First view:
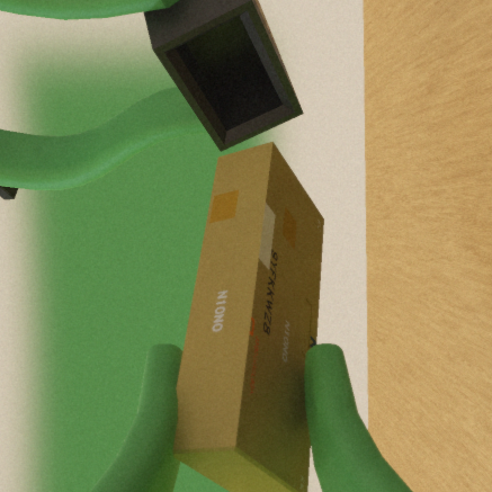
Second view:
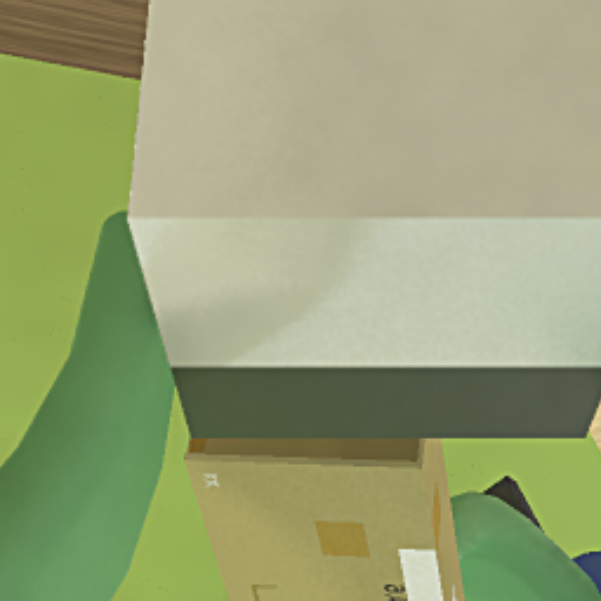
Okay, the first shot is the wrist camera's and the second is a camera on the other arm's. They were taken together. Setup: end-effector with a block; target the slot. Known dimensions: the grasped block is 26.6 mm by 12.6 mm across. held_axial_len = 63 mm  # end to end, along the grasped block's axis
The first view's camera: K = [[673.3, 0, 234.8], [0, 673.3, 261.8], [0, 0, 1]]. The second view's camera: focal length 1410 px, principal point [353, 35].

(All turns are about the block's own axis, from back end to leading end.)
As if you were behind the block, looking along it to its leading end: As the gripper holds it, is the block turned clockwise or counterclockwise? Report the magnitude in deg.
counterclockwise, 29°
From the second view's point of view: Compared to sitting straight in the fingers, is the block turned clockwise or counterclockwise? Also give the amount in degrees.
clockwise, 29°
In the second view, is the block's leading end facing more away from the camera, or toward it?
toward
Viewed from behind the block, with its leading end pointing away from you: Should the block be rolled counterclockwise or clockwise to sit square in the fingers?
clockwise
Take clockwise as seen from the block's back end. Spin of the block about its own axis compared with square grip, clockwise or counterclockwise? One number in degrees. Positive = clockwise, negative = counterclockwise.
-29
